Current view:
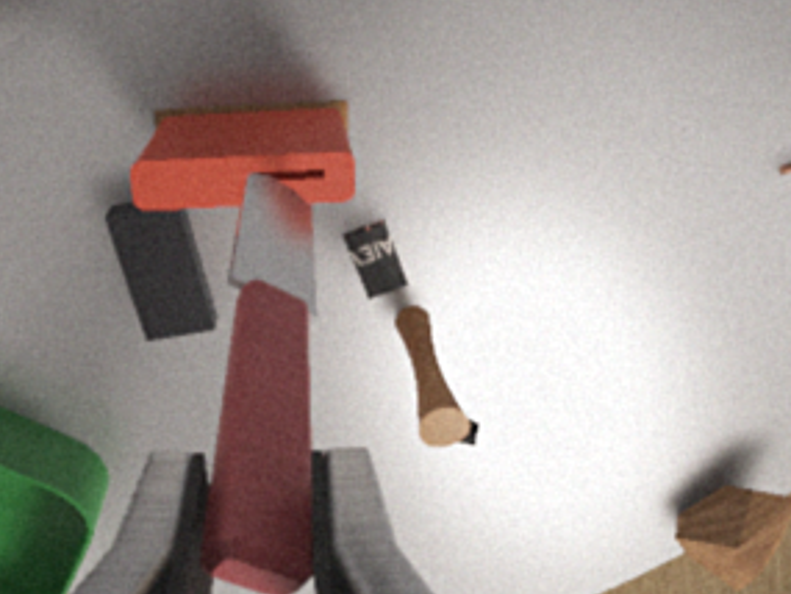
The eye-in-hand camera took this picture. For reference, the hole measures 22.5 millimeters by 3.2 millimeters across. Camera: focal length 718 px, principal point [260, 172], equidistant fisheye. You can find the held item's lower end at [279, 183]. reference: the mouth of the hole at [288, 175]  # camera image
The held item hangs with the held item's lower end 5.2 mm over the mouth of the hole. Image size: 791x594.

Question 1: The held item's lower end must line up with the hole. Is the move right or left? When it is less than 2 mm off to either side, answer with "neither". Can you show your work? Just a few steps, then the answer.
Tip at [279, 183], hole at [288, 175]
Gap along the axis ≈ 5.2 mm
Pushed straight in, it lands at [279, 177]
Its miss has a component of 9.2 px left
Scale that way ≈ 3.19 px/mm
Offset = 9.2 / 3.19 = 2.9 mm
=> right

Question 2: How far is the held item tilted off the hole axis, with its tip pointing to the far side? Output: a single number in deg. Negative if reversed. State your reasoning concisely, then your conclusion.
Tip at [279, 183]
50 mm back along its center line: [274, 260]
If it were straight, that would be at [276, 252]
The difference has a component of 8.7 px to the far side
At about 3.72 px/mm, that's 8.7 / 3.72 = 2.3 mm
Its tail end leans asin(2.3 / 50) = 3° that way, so its tip points to the near side
=> -3

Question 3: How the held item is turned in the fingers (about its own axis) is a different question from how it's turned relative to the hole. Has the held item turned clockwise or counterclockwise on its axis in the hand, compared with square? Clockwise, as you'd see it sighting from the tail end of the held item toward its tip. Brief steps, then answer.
Across its tip, its midline runs from [264, 175] to [293, 190]
Square in the fingers, that would run from [262, 183] to [295, 182]
So it's rolled about 32° clockwise
=> clockwise

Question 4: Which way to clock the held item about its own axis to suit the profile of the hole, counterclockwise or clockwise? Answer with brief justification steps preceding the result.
Across its tip, its midline runs from [264, 175] to [293, 190]
Matched to the hole, that would run from [262, 183] to [295, 182]
So it's rolled about 32° clockwise
=> counterclockwise

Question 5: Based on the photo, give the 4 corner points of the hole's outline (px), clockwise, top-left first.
[252, 172], [324, 169], [324, 178], [253, 182]

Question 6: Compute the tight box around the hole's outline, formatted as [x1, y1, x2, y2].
[252, 169, 324, 182]

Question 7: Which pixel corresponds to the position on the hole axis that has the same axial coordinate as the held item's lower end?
[288, 181]

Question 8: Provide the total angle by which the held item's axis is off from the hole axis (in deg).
3°
